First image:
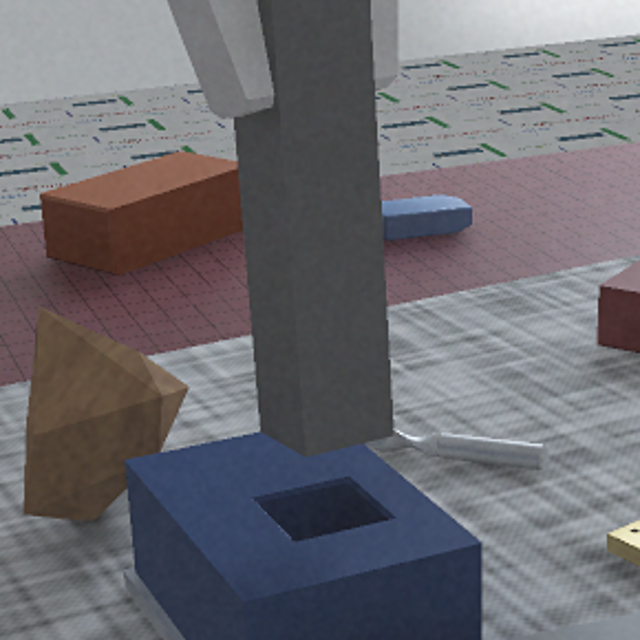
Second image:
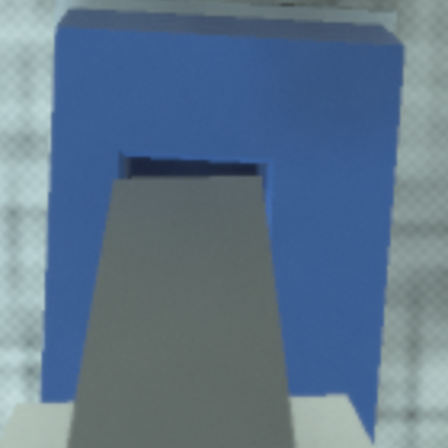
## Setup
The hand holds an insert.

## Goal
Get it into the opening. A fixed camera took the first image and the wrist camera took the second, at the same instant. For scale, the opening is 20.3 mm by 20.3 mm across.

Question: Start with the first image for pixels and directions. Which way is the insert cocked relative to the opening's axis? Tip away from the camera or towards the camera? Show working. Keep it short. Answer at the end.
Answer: If it were straight, the insert would be seen about 66° from end-on
It's seen about 71° from end-on
Its tail end leans 71 - 66 = 5° away from the camera, so its tip points towards the camera
Answer: Towards

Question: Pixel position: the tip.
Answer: (326, 433)

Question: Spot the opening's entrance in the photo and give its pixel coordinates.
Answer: (322, 507)

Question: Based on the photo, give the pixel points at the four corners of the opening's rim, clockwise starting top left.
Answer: (256, 498), (347, 478), (390, 517), (296, 539)

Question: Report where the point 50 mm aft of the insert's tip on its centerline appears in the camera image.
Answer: (308, 178)

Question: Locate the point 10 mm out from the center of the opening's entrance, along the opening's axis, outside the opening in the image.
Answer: (320, 462)

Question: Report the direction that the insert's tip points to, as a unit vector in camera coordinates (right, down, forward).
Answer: [0.07, 0.93, 0.35]

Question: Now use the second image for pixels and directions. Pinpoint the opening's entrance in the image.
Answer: (192, 231)

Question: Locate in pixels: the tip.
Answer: (189, 247)

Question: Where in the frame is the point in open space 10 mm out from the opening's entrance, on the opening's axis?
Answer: (193, 247)

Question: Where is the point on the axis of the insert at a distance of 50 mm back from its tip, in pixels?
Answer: (186, 404)

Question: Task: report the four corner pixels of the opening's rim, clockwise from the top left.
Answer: (125, 157), (268, 165), (259, 303), (118, 295)

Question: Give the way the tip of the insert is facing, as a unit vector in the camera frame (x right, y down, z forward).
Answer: [0.01, -0.27, 0.96]

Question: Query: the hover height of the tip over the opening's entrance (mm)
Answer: 16.8 mm

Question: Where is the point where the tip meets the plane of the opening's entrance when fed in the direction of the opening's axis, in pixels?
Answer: (188, 218)

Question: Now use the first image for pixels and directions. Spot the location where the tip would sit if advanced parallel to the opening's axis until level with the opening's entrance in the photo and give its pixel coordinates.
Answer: (329, 510)

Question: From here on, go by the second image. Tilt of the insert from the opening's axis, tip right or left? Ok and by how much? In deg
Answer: Right, 1°

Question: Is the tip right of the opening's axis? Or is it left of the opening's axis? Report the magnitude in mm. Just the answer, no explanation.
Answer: Left, 0.6 mm
